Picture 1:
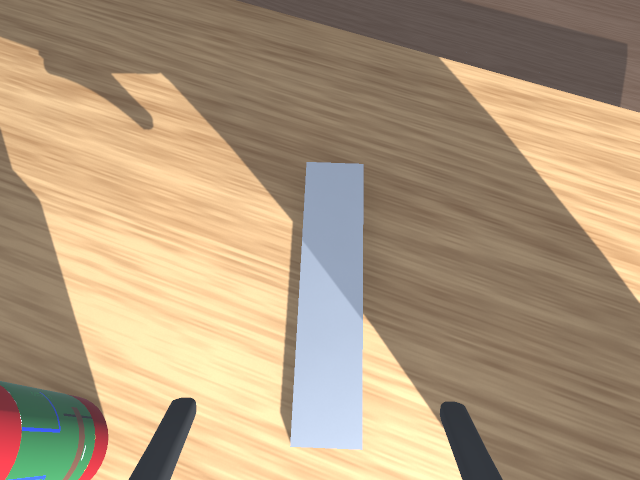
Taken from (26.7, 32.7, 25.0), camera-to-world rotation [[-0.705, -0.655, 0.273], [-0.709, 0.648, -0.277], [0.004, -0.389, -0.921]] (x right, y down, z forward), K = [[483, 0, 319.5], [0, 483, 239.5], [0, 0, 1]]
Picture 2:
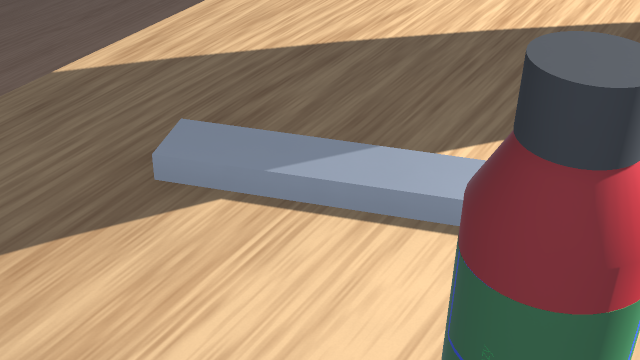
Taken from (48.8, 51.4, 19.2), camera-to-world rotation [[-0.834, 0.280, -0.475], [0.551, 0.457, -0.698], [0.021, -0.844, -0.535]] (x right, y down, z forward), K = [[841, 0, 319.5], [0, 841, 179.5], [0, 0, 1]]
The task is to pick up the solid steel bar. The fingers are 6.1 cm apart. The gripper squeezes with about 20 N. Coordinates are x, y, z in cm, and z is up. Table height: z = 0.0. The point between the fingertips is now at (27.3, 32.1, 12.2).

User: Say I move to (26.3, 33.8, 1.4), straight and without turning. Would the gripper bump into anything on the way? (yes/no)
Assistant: no

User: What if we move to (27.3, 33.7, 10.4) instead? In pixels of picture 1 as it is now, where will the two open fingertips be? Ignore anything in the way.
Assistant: (165, 454) and (387, 458)

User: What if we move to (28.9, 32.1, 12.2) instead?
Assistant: (155, 358) and (390, 361)

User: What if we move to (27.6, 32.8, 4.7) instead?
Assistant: (220, 426) and (377, 429)

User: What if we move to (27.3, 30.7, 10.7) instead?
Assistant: (247, 373) and (460, 376)

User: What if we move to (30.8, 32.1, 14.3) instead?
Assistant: (78, 285) and (342, 289)

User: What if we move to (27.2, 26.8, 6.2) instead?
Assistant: (337, 317) and (492, 319)

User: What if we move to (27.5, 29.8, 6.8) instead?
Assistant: (275, 367) and (441, 369)
